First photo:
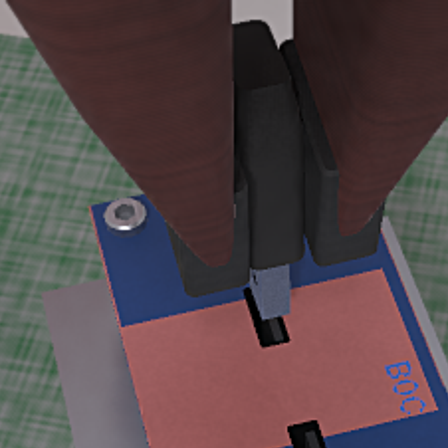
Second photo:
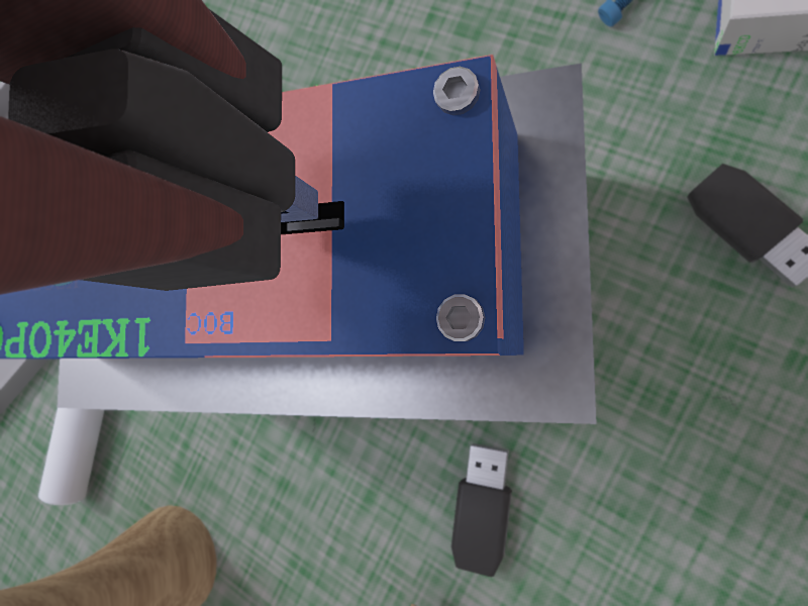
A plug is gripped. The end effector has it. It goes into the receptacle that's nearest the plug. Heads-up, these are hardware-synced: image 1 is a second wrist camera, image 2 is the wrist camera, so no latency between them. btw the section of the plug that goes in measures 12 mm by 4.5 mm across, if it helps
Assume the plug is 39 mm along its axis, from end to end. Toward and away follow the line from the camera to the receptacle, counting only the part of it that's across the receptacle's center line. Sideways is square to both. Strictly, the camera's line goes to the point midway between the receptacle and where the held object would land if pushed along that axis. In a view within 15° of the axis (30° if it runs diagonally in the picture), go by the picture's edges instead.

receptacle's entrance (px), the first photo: (266, 314)
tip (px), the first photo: (266, 289)
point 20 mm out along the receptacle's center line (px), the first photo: (261, 221)
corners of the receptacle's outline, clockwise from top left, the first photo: (242, 288), (270, 282), (290, 341), (261, 348)
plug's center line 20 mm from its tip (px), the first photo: (260, 182)
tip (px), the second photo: (282, 208)
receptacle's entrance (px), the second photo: (310, 218)
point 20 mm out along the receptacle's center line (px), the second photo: (237, 182)
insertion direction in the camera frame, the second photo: [0.31, 0.09, 0.95]
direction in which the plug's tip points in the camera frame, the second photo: [0.26, 0.08, 0.96]
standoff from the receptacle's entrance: 7.1 mm
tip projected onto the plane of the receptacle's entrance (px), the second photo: (305, 218)
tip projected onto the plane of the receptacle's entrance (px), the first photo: (268, 319)
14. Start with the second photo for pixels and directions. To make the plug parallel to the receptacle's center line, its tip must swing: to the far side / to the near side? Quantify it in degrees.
3 deg to the near side
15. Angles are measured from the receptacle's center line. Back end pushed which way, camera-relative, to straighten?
Away from the camera.
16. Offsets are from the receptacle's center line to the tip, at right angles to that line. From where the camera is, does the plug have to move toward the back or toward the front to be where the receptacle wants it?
front
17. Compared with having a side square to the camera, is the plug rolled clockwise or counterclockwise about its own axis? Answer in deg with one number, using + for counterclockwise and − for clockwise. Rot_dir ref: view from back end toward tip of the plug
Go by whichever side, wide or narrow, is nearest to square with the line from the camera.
+30
